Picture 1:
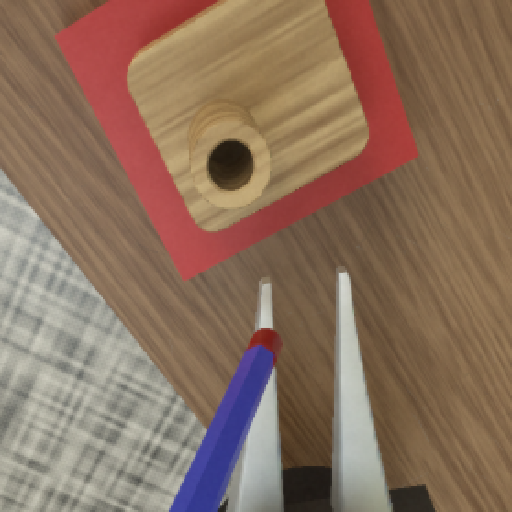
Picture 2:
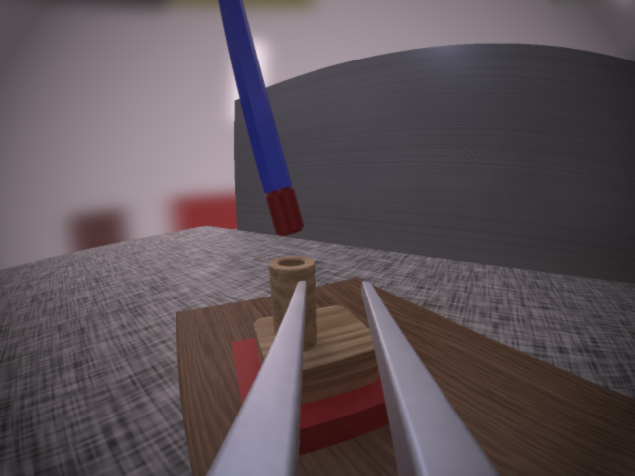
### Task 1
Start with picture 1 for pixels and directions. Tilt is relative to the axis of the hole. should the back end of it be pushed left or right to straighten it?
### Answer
right
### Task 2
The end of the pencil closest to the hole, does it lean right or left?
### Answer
It leans right.
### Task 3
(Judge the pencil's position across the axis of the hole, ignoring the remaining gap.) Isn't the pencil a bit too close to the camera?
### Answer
No
